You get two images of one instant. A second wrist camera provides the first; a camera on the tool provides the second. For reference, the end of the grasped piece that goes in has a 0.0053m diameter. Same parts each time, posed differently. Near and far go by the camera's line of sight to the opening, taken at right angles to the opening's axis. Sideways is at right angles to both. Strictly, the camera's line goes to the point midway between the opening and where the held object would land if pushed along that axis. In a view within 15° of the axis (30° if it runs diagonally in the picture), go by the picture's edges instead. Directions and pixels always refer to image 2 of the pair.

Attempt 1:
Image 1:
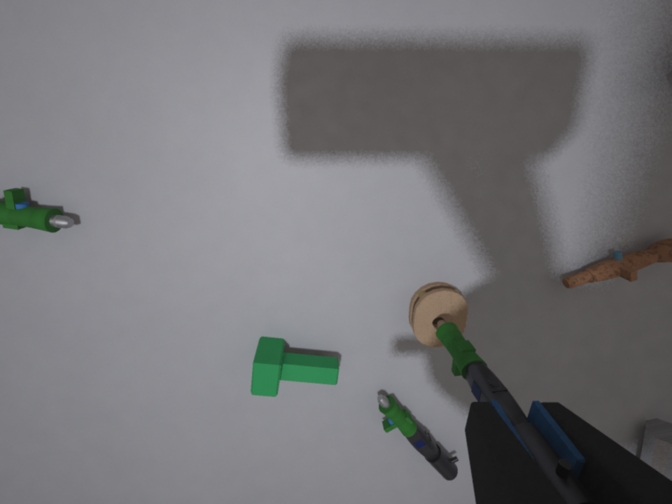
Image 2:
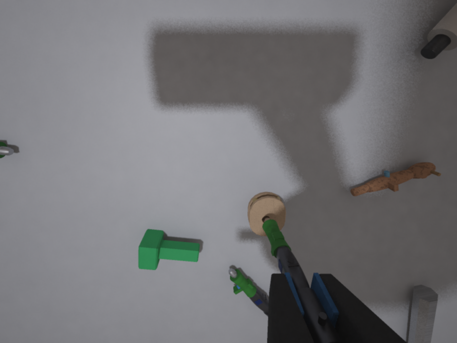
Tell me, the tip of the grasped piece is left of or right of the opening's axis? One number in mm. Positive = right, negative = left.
0.6
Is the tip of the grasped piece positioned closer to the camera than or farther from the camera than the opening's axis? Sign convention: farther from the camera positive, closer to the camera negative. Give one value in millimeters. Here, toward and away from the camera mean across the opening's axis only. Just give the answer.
-1.2
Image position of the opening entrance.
(266, 219)

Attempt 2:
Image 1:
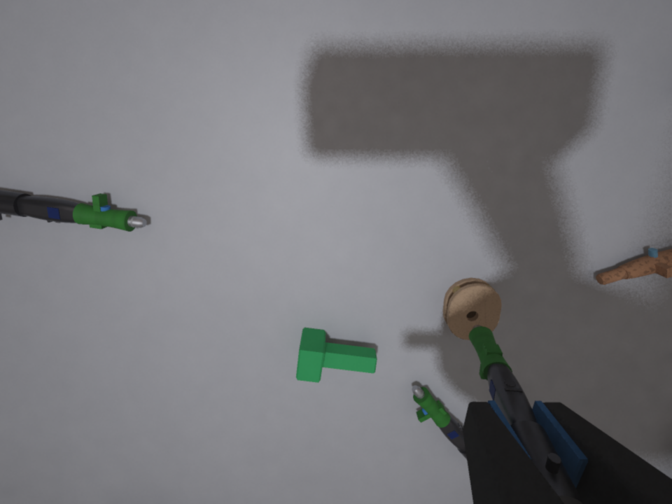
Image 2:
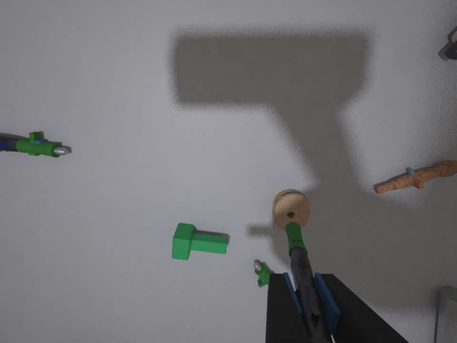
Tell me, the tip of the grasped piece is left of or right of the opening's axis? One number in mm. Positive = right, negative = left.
-1.8
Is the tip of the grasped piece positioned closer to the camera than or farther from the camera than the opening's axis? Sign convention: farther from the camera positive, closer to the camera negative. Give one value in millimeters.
-1.9
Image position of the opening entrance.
(290, 215)
